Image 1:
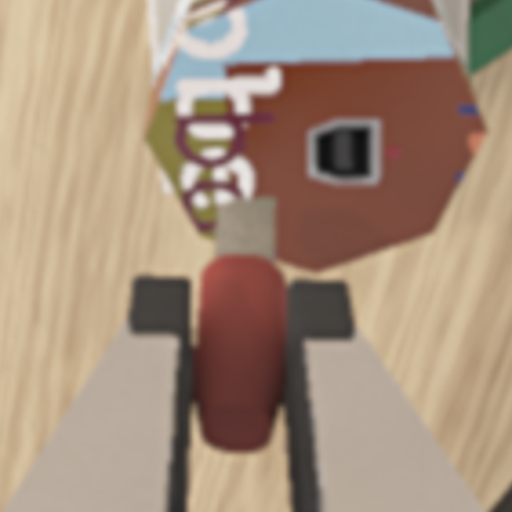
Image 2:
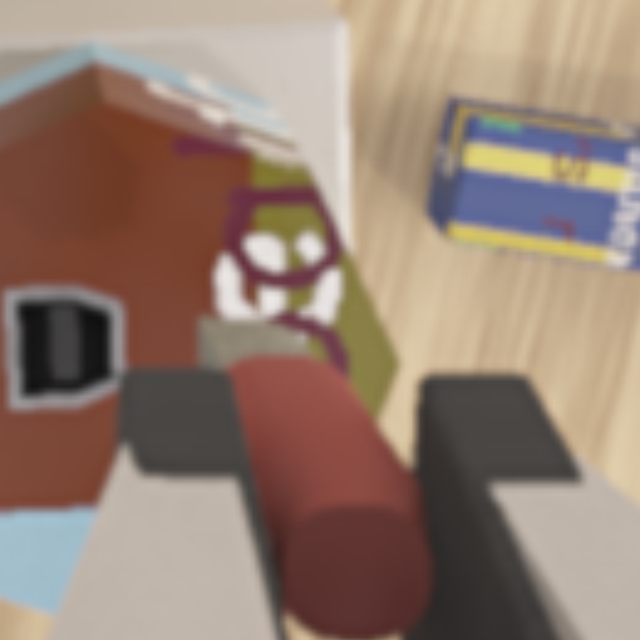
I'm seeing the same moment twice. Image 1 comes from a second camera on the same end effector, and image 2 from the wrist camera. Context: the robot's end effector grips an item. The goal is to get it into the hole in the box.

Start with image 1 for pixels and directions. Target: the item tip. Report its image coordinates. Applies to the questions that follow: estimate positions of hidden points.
(246, 220)

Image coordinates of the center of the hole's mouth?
(343, 152)

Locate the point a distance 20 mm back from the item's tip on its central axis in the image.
(240, 330)

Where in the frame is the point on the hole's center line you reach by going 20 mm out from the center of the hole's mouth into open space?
(353, 236)

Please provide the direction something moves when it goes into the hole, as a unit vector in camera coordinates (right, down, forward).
[0.10, -0.43, 0.90]

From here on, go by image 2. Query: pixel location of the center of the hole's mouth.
(65, 346)

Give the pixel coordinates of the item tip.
(248, 369)

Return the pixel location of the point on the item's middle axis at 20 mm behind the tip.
(301, 470)

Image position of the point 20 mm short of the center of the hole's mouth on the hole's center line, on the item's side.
(74, 459)

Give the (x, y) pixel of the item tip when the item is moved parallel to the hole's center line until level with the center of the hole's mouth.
(227, 308)

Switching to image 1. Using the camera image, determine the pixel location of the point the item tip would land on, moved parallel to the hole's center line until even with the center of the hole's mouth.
(247, 170)

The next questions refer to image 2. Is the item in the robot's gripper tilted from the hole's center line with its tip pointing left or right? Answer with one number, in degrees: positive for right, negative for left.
-3

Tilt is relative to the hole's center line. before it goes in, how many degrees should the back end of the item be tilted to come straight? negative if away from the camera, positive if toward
-5°

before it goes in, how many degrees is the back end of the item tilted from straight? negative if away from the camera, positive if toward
+5°

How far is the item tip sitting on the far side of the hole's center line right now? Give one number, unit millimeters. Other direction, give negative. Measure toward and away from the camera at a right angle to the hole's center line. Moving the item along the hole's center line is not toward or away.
-0.6

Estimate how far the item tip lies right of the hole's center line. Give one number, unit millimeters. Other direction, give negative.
+13.6

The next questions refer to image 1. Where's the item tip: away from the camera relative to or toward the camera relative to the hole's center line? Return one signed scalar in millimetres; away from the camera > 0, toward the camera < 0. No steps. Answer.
+2.4

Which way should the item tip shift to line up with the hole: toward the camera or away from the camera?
Toward

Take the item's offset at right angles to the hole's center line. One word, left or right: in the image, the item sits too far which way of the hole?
left

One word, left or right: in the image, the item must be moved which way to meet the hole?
right
